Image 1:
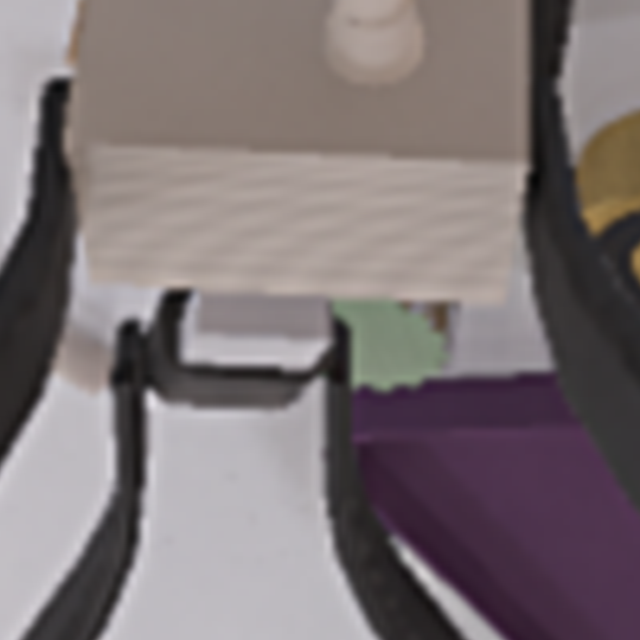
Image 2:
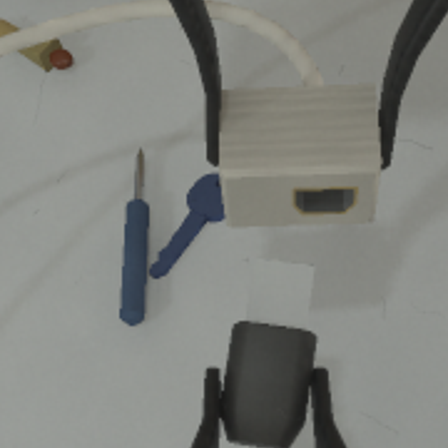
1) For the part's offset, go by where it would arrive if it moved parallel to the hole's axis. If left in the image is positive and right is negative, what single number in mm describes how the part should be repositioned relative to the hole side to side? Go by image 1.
-9 mm
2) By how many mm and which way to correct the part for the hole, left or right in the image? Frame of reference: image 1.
9 mm right
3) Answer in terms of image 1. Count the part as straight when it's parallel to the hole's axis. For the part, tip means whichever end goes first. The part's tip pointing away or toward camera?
toward
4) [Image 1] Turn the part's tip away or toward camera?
away
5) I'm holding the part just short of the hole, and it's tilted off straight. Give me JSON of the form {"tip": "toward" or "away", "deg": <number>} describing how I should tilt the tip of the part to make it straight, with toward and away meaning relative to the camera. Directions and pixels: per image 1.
{"tip": "away", "deg": 16}
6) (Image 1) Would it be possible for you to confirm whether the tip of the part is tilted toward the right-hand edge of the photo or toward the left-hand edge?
It is tilted toward the right-hand edge.
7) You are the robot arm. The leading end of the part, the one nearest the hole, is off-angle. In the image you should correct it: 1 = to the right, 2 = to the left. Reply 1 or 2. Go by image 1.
2
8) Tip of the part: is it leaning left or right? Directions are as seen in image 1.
Right.
